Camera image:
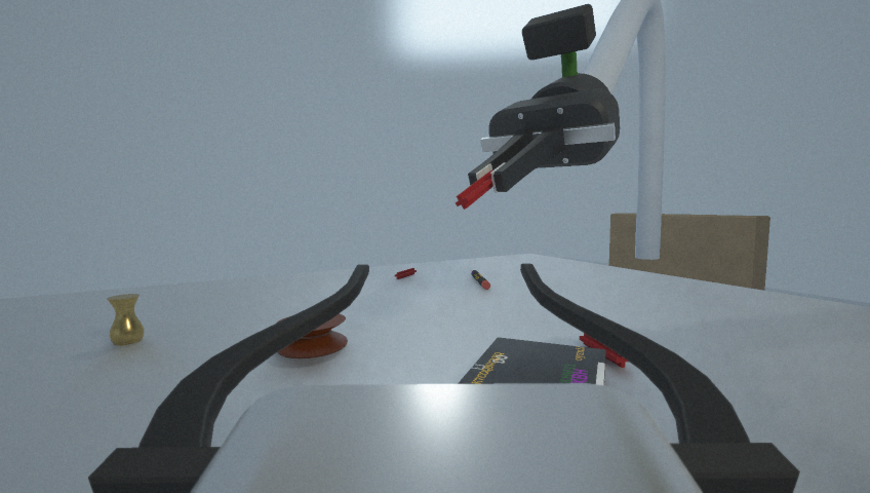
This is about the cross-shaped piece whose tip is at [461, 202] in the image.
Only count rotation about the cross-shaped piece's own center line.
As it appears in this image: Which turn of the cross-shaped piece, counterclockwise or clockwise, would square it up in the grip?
Clockwise
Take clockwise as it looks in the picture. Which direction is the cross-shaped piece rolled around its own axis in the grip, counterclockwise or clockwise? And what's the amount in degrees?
21 deg counterclockwise
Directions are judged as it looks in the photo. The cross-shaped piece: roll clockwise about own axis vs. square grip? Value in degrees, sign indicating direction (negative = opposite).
-21
